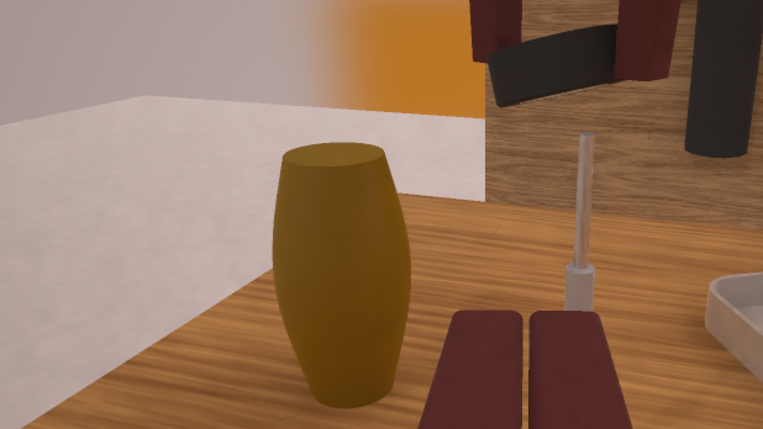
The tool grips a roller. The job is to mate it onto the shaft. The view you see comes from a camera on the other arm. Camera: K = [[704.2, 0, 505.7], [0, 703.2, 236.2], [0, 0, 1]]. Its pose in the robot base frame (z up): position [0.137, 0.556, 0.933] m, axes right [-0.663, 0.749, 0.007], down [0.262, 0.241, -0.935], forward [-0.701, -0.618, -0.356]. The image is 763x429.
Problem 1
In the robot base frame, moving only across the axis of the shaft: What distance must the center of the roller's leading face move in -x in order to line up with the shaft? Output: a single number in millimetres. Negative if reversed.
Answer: -6.4
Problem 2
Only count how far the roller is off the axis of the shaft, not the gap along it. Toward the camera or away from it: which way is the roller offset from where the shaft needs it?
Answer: Away
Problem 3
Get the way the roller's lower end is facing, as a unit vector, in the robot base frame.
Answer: [0.00, 0.29, -0.96]
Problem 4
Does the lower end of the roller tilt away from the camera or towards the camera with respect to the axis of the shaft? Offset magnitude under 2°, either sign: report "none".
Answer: Towards
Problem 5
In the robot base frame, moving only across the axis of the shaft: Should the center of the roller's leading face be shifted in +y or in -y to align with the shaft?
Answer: +y
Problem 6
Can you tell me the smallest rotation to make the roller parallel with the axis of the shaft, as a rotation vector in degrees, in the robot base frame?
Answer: [-17, 0, 0]
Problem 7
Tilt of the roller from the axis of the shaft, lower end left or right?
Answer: Right
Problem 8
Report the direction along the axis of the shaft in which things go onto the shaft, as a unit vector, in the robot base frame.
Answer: [0.00, 0.00, -1.00]
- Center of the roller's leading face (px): (564,93)
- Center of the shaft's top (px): (587,133)
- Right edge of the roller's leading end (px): (632,78)
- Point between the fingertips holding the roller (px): (563,68)
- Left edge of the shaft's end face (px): (579,133)
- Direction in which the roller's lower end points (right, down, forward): [0.21, 0.97, 0.16]
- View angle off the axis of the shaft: 78°
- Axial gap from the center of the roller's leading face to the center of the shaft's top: 7.9 mm
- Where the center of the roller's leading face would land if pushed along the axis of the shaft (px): (563,123)
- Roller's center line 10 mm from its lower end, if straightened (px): (565,55)
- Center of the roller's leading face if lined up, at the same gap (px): (588,102)
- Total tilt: 17°
